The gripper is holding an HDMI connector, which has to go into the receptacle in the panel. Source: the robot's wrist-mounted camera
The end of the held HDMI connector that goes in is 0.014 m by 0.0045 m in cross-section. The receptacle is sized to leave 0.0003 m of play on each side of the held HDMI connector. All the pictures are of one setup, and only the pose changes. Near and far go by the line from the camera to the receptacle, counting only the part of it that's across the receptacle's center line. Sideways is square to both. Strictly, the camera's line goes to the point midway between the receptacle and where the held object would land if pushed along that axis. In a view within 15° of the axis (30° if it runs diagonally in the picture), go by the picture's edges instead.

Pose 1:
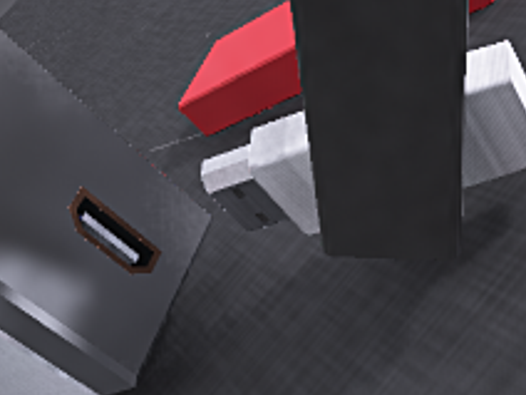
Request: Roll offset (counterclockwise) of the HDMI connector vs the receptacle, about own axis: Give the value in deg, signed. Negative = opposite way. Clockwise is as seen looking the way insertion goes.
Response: 10
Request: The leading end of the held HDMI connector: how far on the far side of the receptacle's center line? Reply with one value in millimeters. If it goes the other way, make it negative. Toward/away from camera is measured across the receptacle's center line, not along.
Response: 1.8
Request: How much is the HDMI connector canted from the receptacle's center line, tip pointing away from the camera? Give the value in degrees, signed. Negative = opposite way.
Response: -15
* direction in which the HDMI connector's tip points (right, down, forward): [-0.92, 0.23, 0.33]

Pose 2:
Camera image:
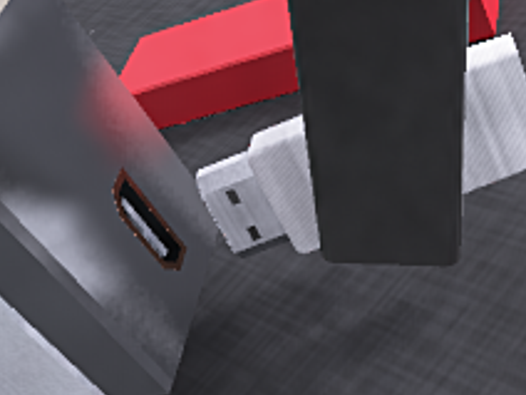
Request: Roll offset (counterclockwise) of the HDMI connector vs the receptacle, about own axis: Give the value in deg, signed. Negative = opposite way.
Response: -12
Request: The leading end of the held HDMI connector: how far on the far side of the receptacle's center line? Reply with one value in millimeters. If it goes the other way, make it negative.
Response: 0.8
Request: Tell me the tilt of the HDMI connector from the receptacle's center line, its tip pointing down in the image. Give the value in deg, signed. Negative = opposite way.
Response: 5
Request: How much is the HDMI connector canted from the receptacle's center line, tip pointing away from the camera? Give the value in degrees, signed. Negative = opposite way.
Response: -9
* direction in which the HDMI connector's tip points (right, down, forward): [-0.93, 0.33, 0.17]

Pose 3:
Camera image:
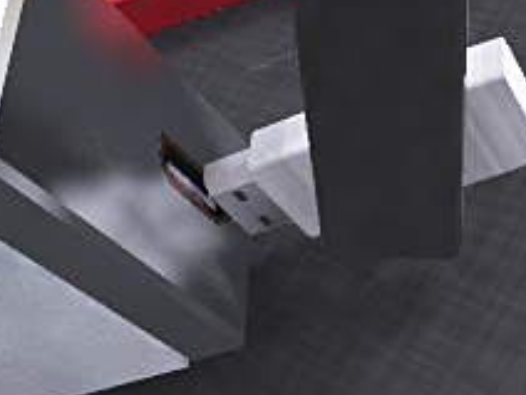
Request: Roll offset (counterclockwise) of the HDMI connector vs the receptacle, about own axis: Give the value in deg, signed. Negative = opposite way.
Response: -5
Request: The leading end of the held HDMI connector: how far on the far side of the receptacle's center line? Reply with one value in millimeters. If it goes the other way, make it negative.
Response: 4.2
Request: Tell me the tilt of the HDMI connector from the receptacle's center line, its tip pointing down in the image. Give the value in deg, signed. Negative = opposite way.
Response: 1
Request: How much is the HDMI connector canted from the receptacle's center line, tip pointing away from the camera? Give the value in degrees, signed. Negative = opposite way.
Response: 2
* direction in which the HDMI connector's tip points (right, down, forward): [-0.90, 0.25, 0.36]

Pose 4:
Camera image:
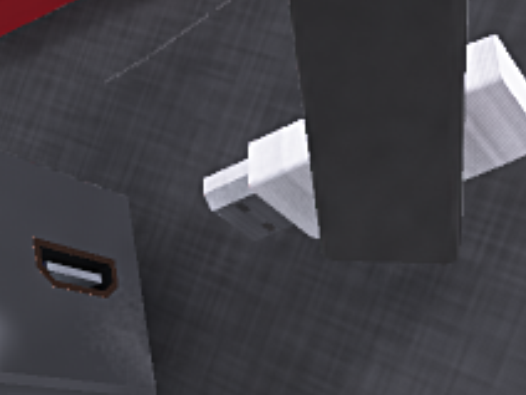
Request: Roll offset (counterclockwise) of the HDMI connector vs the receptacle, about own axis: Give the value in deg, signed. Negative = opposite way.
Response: -15
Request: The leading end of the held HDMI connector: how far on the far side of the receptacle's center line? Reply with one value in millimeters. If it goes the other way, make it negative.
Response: 2.6
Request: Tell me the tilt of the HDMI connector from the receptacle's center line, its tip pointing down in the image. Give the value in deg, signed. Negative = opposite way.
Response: 0
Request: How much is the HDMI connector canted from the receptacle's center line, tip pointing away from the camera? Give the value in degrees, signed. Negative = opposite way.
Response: 0
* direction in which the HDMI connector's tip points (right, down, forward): [-0.88, 0.30, 0.37]

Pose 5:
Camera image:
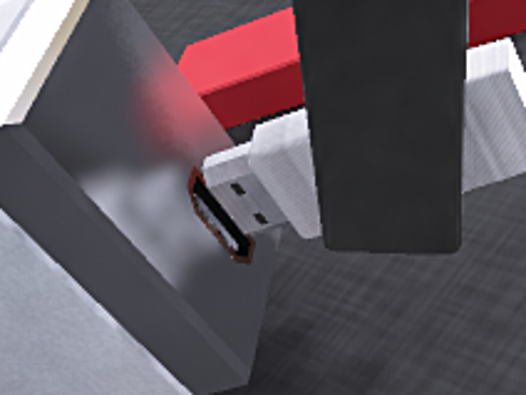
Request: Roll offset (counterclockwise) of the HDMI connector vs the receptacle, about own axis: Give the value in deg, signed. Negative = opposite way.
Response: 0
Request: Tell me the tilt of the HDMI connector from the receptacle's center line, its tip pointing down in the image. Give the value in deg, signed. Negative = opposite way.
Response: 0
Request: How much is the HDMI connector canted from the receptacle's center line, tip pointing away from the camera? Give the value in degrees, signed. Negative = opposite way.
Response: 1
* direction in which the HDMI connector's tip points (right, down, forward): [-0.92, 0.23, 0.33]

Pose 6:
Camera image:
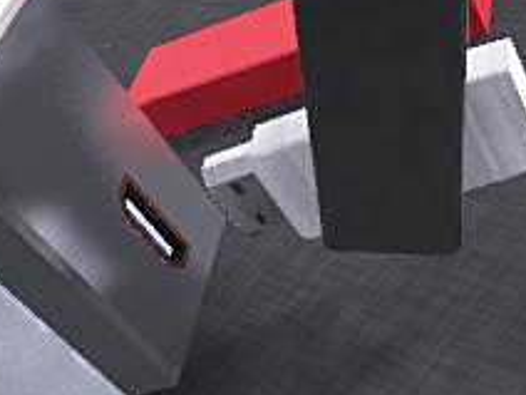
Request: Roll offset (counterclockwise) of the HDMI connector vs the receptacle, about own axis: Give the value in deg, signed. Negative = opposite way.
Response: 0
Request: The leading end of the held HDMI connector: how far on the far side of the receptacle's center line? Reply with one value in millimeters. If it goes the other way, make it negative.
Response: 0.0
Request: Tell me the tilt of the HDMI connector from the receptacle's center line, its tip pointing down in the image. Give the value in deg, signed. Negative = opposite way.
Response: 0
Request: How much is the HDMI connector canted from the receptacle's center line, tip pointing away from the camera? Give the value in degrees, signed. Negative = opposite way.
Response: 0
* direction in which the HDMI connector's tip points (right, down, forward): [-0.92, 0.23, 0.33]

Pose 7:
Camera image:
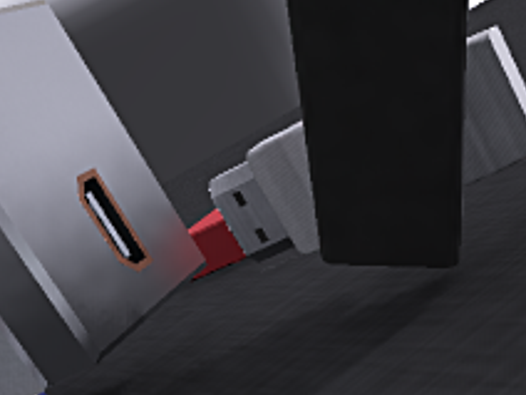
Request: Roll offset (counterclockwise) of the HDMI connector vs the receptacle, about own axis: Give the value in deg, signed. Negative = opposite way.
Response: 1
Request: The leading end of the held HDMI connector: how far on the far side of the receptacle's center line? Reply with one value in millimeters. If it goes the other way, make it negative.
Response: 0.5
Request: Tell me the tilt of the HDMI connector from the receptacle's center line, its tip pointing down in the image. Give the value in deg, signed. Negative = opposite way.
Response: 0
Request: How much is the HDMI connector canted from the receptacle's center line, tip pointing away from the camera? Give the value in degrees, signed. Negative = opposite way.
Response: 0
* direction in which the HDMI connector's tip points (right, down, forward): [-0.87, 0.33, 0.37]

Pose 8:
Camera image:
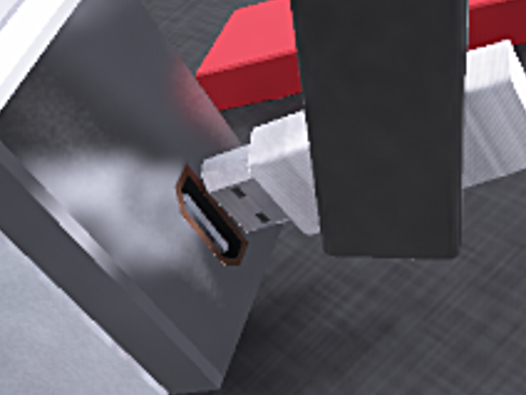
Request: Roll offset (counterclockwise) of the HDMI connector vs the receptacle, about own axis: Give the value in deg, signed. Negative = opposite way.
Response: 9
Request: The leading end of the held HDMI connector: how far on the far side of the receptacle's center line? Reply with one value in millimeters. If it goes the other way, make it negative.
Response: 2.6
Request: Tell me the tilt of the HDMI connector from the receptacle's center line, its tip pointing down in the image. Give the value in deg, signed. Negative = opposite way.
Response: 5
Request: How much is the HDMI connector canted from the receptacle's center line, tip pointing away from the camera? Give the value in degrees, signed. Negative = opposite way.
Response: -6
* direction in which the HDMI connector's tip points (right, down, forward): [-0.92, 0.23, 0.33]
